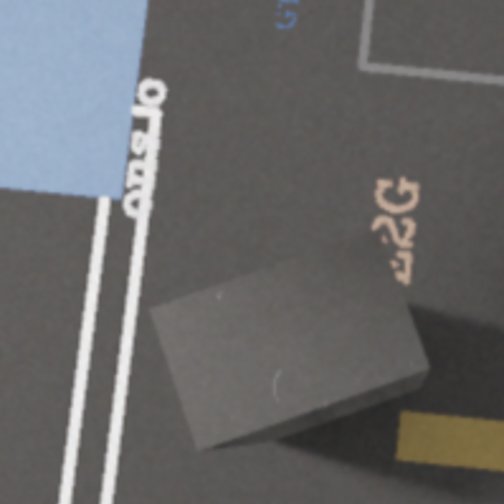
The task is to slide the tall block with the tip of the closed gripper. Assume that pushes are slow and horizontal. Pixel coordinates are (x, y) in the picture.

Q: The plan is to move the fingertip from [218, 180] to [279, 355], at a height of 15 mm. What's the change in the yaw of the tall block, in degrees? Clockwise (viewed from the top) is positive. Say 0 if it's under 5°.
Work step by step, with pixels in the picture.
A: In the picture, it goes mostly down.
The center of mass is at [314, 357]. Projected to the push's height, it's at [325, 366].
The push's line passes left of the center of mass.
Pushing down, left of the center of mass, turns it counterclockwise.
Answer: -25
